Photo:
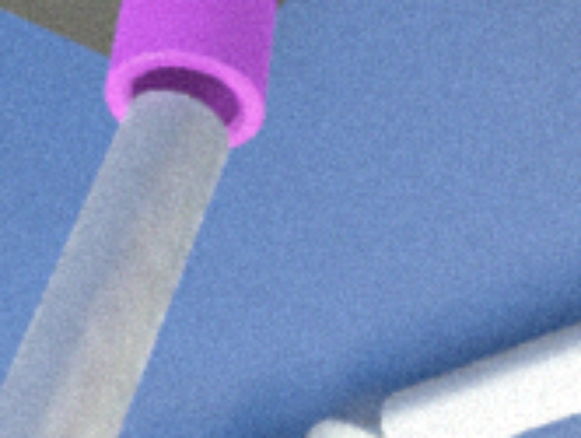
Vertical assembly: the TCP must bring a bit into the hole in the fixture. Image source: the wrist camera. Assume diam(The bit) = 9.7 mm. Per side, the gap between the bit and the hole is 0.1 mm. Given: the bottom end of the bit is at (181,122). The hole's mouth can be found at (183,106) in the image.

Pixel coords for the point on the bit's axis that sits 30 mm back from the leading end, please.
(66,395)
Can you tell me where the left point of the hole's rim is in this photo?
(129,96)
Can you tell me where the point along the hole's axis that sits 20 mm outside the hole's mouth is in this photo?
(154,298)
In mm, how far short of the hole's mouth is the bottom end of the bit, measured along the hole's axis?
2 mm
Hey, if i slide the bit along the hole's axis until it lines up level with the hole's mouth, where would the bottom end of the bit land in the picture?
(183,106)
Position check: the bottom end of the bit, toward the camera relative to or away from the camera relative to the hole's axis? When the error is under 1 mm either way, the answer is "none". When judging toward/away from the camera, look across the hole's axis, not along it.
none
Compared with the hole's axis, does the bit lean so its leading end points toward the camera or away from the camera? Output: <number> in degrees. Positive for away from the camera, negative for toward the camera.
3
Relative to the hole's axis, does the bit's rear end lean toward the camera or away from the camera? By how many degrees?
Toward, 3 deg
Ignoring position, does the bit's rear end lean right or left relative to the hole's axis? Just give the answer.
Left
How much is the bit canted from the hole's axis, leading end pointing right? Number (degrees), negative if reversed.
11
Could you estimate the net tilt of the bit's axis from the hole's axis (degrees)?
11 deg
